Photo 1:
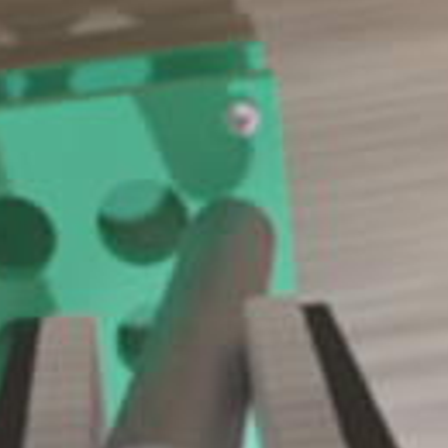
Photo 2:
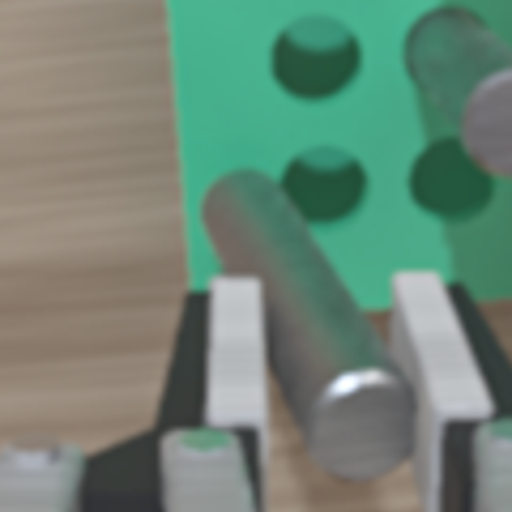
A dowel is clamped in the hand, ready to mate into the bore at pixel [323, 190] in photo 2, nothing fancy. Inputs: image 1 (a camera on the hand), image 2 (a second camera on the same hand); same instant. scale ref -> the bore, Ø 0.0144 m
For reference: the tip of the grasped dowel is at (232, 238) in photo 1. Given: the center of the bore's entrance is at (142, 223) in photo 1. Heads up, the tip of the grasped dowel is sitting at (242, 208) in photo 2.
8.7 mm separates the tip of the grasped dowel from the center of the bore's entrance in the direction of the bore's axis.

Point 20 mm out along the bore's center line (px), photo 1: (143, 277)
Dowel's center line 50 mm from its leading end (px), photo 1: (188, 399)
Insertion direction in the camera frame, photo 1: [-0.02, -0.30, 0.95]
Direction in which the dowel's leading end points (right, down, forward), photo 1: [0.14, -0.26, 0.96]
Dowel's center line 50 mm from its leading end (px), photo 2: (320, 346)
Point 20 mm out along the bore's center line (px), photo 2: (334, 227)
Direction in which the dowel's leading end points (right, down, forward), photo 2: [-0.05, -0.30, 0.95]
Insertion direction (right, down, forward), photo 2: [0.11, -0.26, 0.96]
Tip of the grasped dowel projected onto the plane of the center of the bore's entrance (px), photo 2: (241, 192)
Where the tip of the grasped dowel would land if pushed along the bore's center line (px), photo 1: (228, 216)
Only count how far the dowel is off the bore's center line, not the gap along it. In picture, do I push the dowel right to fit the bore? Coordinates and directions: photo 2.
Yes
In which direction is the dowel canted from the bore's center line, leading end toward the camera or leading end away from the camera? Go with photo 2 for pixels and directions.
Toward
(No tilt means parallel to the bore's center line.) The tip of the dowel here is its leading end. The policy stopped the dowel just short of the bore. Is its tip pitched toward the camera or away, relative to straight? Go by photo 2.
Its tip is pitched toward the camera.
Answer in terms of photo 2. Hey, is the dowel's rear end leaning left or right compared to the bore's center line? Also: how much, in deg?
Right, 9 degrees
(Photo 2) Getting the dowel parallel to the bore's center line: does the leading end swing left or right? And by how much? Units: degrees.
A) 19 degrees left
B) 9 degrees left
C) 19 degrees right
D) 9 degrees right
D
